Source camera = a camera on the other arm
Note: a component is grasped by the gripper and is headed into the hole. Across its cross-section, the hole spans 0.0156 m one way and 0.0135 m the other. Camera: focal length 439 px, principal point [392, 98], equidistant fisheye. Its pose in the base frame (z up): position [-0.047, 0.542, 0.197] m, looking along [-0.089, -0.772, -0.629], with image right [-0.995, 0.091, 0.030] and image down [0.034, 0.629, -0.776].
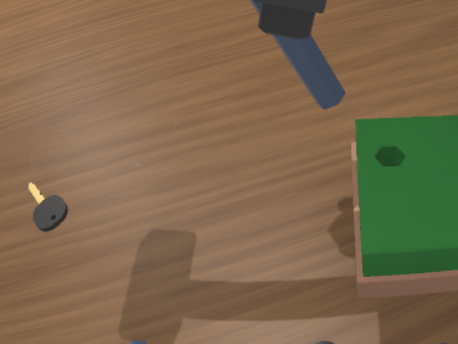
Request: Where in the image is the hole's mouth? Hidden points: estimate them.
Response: [390, 155]
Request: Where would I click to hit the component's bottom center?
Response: [331, 98]
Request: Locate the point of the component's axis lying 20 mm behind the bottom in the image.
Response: [311, 66]
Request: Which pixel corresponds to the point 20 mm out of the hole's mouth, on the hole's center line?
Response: [391, 125]
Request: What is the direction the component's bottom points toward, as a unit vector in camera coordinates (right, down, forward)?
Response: [0.37, 0.71, 0.60]
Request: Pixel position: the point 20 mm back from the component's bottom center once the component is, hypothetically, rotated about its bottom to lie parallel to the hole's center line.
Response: [328, 63]
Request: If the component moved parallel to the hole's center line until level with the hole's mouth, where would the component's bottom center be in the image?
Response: [334, 141]
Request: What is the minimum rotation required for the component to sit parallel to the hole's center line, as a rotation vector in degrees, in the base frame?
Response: [-1, -24, 0]
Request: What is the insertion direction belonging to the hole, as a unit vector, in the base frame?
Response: [0.00, 0.00, -1.00]
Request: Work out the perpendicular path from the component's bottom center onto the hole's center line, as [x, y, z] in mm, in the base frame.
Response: [-27.7, 11.4, 0.0]
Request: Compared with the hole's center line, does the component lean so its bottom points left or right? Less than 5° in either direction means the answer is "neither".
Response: Right
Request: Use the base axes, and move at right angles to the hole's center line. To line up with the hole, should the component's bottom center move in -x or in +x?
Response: -x
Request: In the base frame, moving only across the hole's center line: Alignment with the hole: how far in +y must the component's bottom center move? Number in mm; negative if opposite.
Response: 11.4
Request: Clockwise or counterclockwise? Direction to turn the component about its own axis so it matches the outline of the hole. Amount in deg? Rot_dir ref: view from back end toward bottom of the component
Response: 0°
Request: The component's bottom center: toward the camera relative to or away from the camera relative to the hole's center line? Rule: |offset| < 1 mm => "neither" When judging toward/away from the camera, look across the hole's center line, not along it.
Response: Away
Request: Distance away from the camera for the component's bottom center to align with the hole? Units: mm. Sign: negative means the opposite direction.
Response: -10.7
